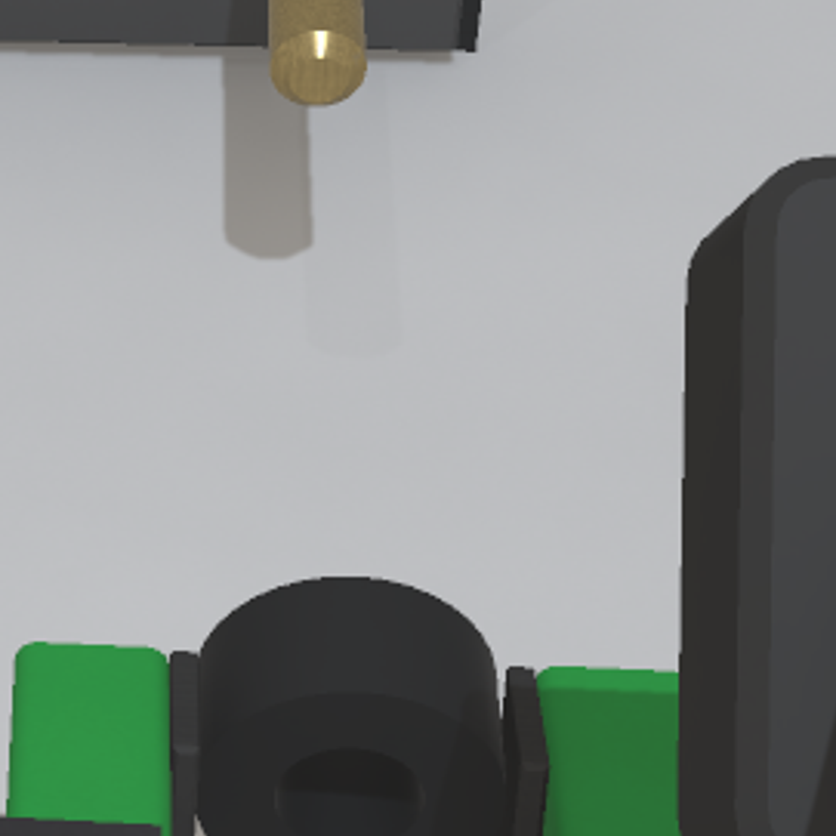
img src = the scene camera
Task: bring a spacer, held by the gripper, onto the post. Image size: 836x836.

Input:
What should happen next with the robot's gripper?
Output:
It's lined up and straight, so push it straight on.
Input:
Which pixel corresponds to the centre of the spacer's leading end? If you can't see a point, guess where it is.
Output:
(343, 680)
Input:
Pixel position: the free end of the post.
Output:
(318, 80)
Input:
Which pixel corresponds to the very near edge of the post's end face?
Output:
(317, 57)
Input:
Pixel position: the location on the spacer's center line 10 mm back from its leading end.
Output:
(347, 763)
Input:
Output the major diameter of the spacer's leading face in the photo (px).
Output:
303
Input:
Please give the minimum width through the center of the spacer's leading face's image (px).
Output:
207
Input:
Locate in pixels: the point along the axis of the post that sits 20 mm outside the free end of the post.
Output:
(323, 197)
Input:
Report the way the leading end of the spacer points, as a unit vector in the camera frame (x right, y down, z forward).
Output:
[0.14, -0.66, 0.74]
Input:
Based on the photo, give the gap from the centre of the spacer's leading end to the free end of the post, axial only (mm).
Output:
89.7
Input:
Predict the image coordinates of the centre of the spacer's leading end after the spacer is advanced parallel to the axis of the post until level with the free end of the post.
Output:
(318, 74)
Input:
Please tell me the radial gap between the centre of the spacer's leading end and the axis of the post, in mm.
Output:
0.8
